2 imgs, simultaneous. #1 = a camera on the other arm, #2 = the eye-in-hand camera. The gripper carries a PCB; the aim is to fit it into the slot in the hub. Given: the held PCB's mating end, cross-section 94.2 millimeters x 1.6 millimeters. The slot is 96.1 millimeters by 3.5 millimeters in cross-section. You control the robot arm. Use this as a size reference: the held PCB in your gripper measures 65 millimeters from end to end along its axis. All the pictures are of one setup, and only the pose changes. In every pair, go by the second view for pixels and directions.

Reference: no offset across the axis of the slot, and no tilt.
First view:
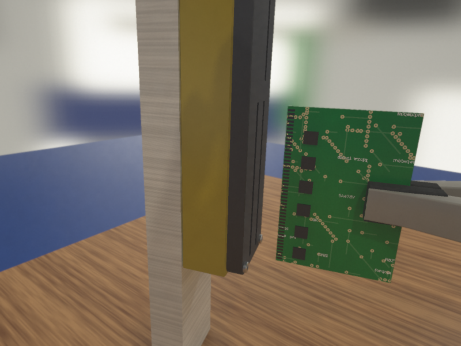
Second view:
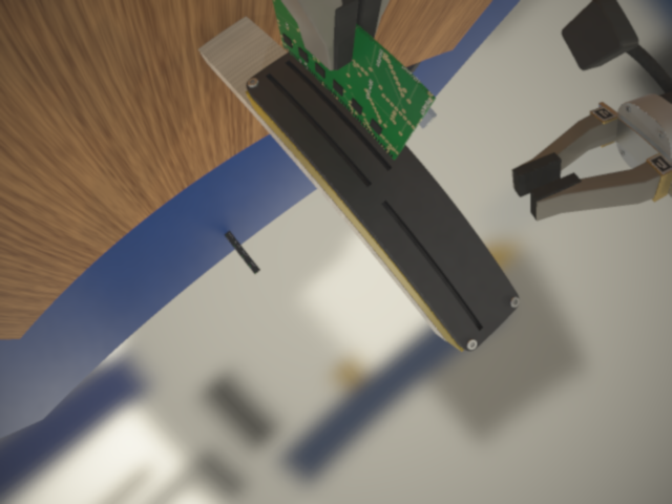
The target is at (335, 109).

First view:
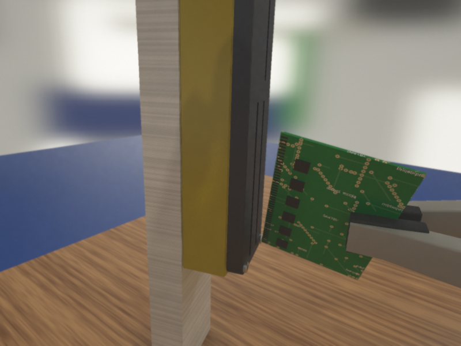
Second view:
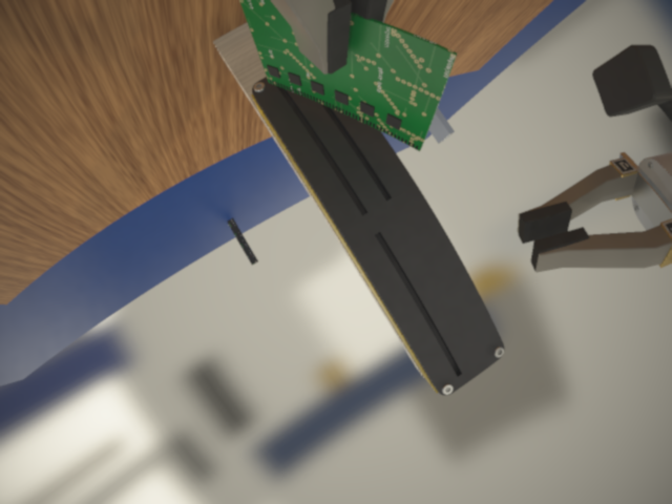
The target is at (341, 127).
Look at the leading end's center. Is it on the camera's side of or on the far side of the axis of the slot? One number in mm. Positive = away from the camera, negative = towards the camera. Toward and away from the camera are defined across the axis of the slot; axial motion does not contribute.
5.3
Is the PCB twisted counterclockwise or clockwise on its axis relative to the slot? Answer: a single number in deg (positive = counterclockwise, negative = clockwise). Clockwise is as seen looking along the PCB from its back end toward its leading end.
26
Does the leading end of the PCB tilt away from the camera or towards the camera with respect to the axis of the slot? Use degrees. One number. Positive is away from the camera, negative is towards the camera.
-11
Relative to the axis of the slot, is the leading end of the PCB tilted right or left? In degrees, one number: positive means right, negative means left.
4
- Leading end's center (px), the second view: (339, 110)
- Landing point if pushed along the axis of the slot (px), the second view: (338, 118)

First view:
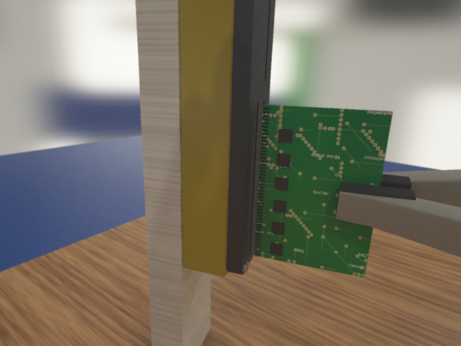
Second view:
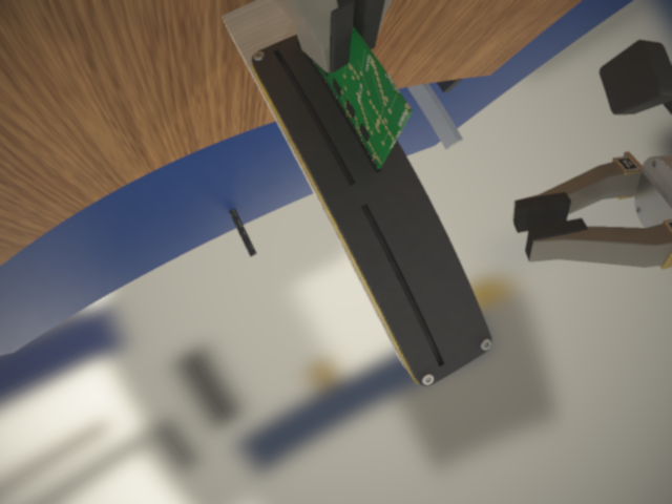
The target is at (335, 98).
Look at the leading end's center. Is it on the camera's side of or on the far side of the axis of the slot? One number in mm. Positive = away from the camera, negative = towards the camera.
-0.1
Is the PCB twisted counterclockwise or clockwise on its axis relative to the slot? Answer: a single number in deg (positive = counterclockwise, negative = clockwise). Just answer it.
0
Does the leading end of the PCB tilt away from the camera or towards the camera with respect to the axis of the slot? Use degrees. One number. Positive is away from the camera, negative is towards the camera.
0
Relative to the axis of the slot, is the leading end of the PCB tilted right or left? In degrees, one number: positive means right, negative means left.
0
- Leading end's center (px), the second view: (336, 95)
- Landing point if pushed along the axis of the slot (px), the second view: (336, 98)

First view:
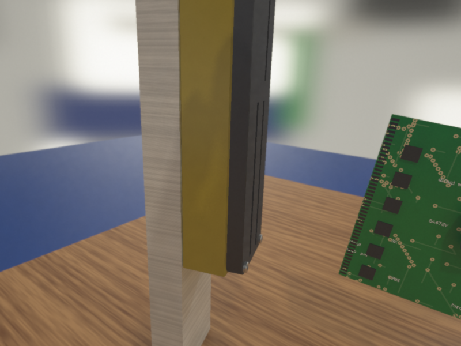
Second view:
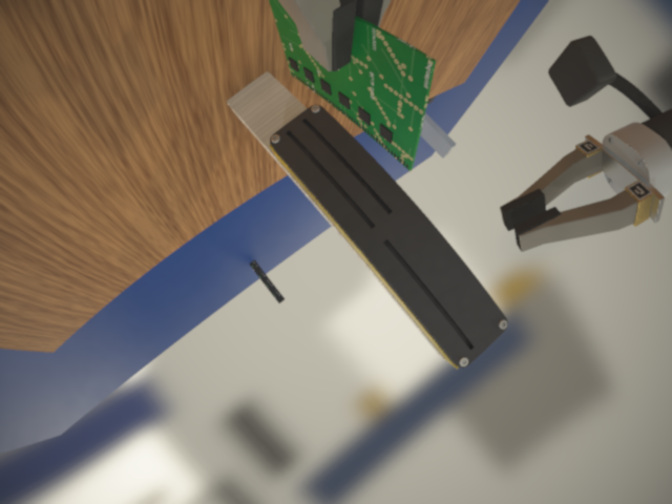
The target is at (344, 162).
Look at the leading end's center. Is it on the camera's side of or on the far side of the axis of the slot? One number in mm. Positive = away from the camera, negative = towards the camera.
2.2
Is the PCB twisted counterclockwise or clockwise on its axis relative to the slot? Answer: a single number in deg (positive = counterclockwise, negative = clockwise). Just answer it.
1
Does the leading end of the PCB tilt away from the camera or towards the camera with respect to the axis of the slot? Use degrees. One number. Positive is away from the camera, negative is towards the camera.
-9
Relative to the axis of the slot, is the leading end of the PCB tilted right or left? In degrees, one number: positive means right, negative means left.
1
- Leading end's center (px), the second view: (344, 114)
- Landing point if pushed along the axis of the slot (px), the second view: (348, 159)
